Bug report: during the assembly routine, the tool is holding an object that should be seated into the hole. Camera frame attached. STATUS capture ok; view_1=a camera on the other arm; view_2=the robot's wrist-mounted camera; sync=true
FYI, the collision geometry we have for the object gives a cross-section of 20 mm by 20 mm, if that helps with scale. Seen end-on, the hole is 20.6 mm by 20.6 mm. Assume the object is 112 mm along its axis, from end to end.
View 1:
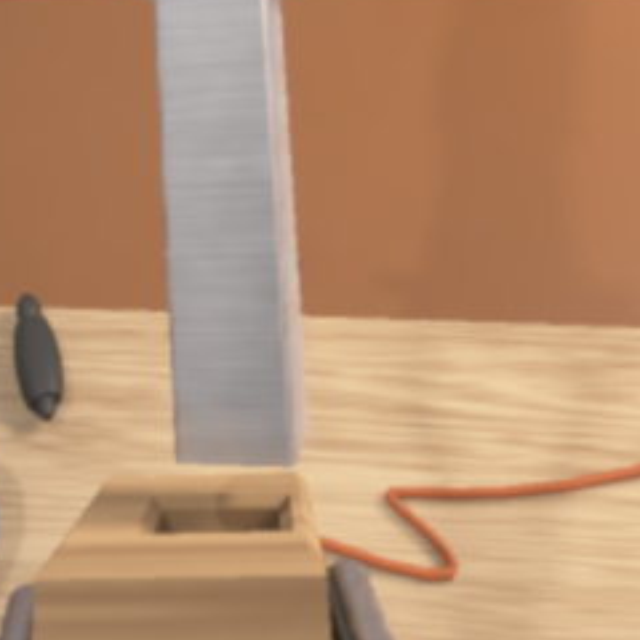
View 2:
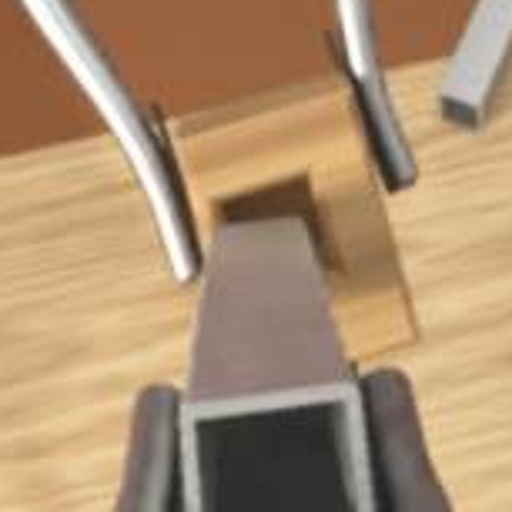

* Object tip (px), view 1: (244, 444)
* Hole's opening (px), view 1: (217, 511)
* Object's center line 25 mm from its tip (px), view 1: (236, 294)
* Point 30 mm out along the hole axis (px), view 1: (210, 321)
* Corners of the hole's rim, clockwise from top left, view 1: (162, 497), (278, 494), (281, 528), (148, 530)
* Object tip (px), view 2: (260, 274)
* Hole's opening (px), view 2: (277, 239)
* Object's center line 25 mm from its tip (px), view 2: (262, 303)
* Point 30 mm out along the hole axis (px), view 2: (287, 292)
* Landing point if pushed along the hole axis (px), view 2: (258, 257)
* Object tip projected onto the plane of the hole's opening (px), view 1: (247, 507)
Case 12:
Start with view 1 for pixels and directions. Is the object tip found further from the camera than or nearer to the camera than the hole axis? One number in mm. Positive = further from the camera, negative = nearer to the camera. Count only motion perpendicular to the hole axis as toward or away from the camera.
2.2
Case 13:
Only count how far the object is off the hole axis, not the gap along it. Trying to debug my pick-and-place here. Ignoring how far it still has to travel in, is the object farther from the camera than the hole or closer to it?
Farther
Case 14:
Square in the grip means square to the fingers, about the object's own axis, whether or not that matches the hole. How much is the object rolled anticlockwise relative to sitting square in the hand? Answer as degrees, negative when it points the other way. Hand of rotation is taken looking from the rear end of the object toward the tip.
3
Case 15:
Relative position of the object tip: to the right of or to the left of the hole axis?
Right
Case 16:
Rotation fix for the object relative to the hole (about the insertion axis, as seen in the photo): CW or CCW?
CCW
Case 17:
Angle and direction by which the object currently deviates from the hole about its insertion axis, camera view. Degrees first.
10° clockwise
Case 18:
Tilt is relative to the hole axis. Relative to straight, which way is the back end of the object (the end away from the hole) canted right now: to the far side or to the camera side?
Camera side
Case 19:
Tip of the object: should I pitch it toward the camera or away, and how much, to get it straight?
Toward, 8°
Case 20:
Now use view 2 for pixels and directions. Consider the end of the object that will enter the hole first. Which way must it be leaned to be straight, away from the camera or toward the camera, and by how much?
Toward the camera, 8°
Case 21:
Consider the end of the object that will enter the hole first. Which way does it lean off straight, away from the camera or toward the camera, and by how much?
Away from the camera, 8°
